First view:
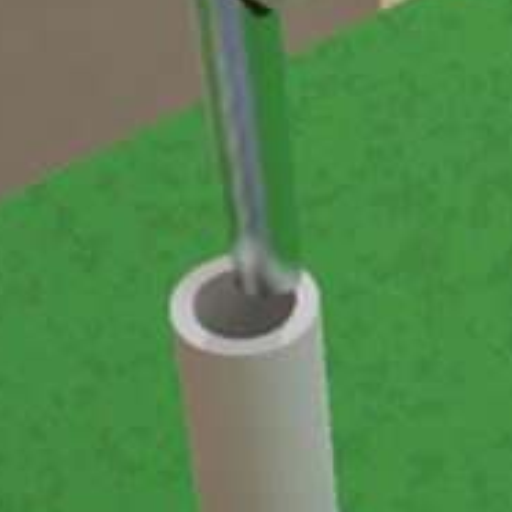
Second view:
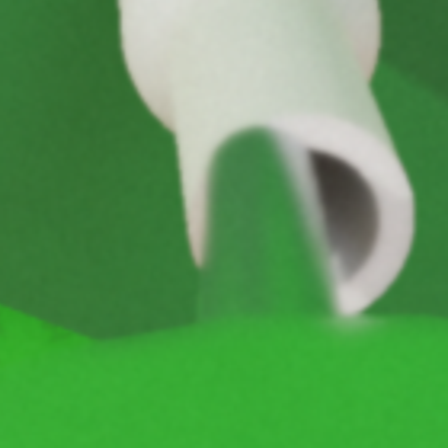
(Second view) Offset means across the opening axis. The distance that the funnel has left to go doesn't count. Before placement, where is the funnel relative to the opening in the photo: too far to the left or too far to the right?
It's too far to the left.
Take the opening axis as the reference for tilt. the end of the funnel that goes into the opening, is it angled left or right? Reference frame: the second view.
right
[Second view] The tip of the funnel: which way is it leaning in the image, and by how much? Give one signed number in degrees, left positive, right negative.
-3.0°
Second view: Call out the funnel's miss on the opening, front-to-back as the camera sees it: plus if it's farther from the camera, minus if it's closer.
-3.5 mm
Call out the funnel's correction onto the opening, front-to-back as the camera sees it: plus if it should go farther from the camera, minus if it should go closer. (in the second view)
+3.5 mm
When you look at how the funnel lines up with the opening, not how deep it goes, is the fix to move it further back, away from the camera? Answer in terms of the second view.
Yes
